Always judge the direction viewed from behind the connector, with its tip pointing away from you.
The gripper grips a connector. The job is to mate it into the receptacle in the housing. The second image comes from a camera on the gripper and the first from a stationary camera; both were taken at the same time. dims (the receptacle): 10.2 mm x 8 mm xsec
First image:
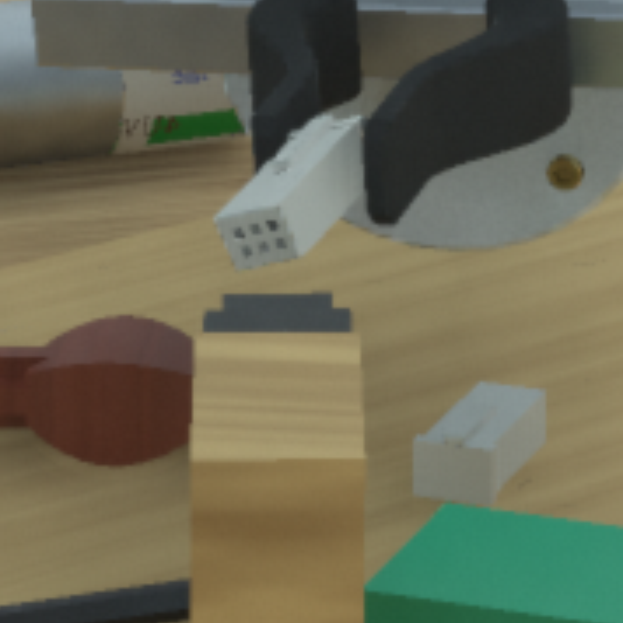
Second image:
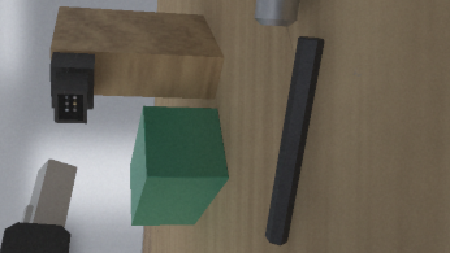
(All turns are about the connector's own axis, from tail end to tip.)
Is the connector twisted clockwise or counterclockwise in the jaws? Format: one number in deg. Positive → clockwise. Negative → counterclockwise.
19
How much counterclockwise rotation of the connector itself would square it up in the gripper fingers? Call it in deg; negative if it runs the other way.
19
